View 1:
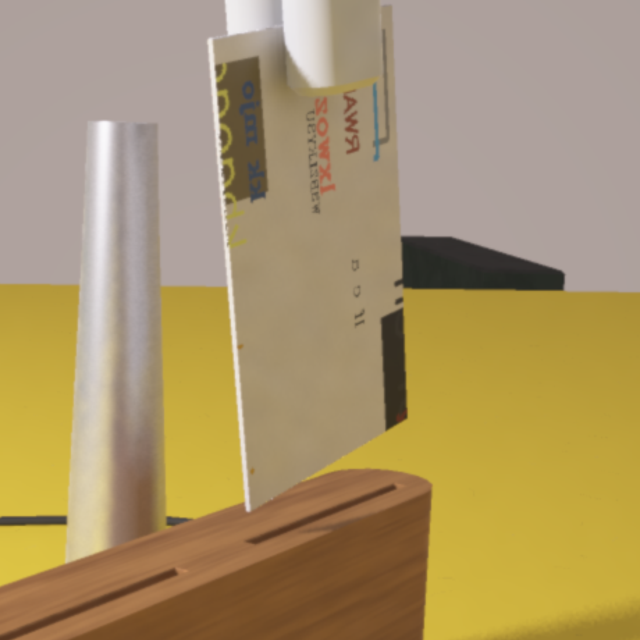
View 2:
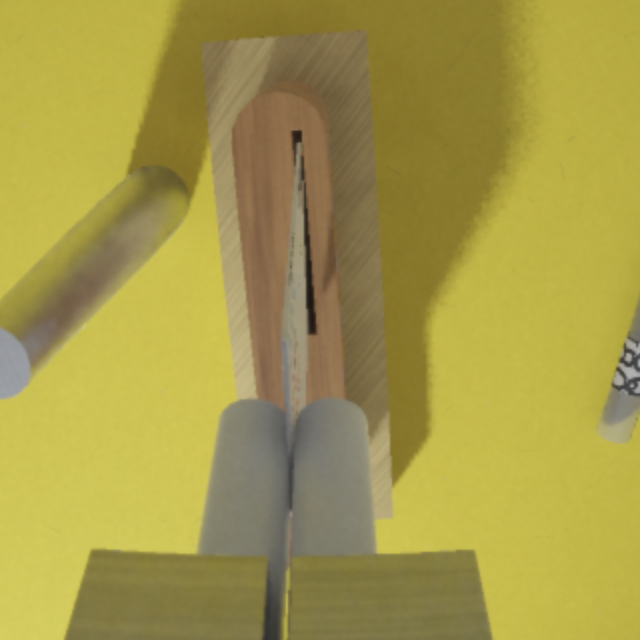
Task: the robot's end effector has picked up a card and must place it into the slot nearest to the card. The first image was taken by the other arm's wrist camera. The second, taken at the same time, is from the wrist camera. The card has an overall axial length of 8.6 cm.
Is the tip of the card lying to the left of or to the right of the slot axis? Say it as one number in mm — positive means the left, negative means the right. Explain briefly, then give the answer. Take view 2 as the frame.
Tip at (302, 245), slot at (304, 235)
Gap along the axis ≈ 10.1 mm
Pushed straight in, it lands at (304, 234)
Its miss has a component of 0.7 px to the left
Scale that way ≈ 3.82 px/mm
Offset = 0.7 / 3.82 = 0.2 mm
Final answer: 0.2
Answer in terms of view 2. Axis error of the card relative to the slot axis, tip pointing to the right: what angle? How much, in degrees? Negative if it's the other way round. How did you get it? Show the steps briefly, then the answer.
Tip at (302, 245)
50 mm back along its center line: (297, 357)
If it were straight, that would be at (292, 315)
The difference has a component of 3.8 px to the right
At about 5.22 px/mm, that's 3.8 / 5.22 = 0.7 mm
Its tail end leans asin(0.7 / 50) = 1° that way, so its tip points to the left
Final answer: -1
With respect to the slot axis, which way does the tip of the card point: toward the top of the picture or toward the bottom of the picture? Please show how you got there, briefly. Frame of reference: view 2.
Tip at (302, 245)
50 mm back along its center line: (297, 357)
If it were straight, that would be at (292, 315)
The difference has a component of 43.4 px toward the bottom of the picture
At about 4.82 px/mm, that's 43.4 / 4.82 = 9.0 mm
Its tail end leans asin(9.0 / 50) = 10° that way, so its tip points toward the top of the picture
Final answer: up
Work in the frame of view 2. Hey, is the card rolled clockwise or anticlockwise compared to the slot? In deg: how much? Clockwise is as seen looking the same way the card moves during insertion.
3° clockwise
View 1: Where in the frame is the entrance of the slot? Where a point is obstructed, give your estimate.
(330, 511)
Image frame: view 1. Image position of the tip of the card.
(332, 462)
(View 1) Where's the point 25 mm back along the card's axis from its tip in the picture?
(325, 343)
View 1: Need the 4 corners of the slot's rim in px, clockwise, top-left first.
(244, 541), (394, 483), (404, 485), (255, 544)
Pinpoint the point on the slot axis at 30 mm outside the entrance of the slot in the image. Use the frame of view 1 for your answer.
(337, 364)
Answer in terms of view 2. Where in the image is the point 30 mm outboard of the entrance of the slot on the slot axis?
(300, 269)
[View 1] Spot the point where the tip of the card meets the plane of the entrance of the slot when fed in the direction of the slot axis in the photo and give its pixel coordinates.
(330, 511)
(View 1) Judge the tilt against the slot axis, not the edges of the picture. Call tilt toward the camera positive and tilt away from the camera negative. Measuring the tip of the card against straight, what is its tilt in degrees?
-9°
